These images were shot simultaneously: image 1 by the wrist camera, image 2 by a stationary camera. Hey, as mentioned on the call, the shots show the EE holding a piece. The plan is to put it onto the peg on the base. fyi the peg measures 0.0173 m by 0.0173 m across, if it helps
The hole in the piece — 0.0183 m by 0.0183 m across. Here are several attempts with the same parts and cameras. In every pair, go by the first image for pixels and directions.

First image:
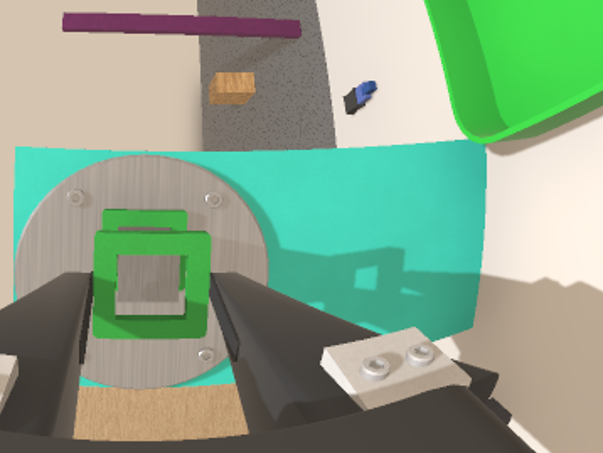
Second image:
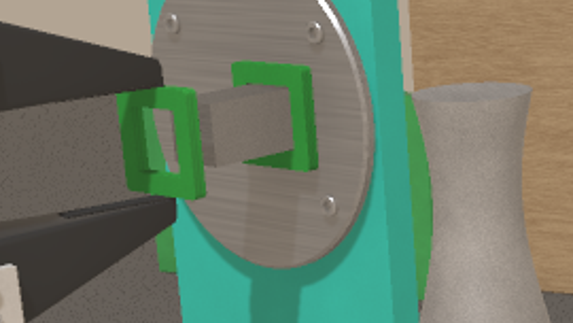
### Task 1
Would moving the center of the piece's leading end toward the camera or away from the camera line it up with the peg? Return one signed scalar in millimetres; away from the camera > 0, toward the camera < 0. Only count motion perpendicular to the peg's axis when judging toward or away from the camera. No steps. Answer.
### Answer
0.0
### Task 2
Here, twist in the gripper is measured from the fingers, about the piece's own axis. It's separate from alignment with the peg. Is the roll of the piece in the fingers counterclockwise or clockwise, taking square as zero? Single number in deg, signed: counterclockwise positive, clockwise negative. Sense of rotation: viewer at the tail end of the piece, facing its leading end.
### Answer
0
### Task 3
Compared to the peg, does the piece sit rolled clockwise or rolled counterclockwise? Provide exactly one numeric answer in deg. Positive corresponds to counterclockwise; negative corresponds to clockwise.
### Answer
0
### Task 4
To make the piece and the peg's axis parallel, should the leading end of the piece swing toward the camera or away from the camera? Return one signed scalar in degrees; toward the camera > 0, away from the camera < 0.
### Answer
0
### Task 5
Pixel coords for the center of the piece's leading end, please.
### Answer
(150, 284)
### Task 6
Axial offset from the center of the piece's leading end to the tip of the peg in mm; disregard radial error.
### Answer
9.1 mm

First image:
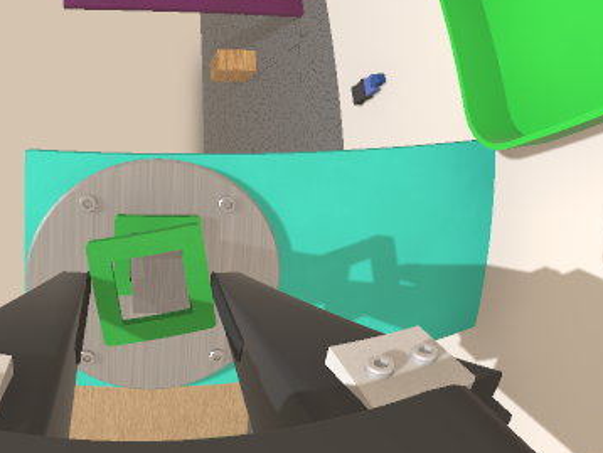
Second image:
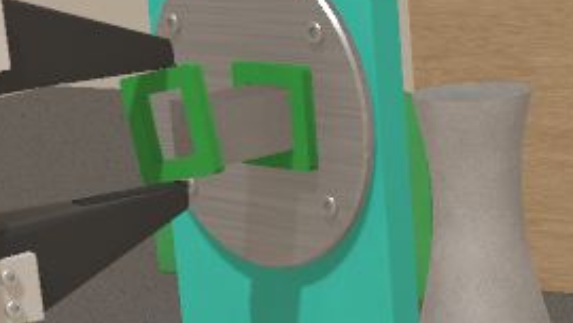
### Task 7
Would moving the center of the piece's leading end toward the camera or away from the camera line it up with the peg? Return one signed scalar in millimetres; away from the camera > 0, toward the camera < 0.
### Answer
4.7
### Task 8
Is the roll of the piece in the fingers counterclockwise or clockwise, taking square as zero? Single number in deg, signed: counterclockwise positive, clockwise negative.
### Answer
11
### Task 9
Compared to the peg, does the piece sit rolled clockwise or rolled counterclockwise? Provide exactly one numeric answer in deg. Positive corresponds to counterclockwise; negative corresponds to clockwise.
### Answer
11
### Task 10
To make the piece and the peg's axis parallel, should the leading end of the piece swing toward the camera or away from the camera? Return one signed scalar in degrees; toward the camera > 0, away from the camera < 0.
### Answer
3
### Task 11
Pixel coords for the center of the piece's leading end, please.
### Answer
(151, 284)
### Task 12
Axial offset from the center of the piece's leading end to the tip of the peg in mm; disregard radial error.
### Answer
7.9 mm

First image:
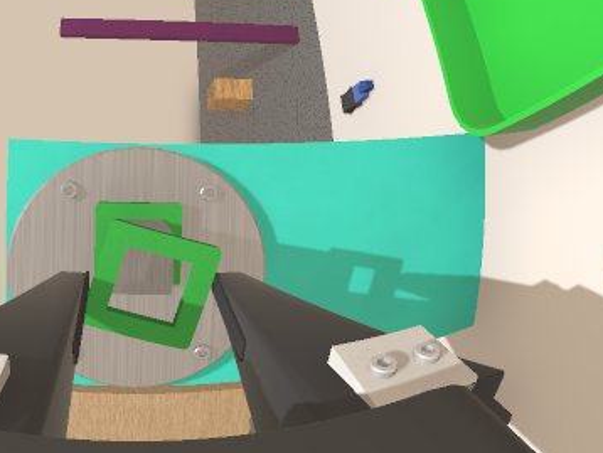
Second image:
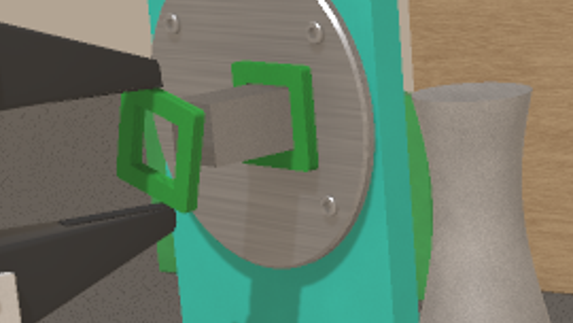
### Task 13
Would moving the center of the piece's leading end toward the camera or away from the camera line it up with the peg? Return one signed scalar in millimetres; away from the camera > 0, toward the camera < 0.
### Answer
-3.8
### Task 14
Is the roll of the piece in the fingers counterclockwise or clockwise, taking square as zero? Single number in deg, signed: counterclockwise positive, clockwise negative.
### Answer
-16
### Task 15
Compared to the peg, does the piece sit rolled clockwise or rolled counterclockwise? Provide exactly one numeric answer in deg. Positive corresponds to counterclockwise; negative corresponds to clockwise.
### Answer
-16
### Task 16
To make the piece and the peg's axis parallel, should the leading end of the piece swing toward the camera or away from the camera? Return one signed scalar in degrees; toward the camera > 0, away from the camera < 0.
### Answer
1
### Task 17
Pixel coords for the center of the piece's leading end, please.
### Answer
(150, 284)
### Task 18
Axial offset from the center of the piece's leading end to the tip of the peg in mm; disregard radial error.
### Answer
6.9 mm
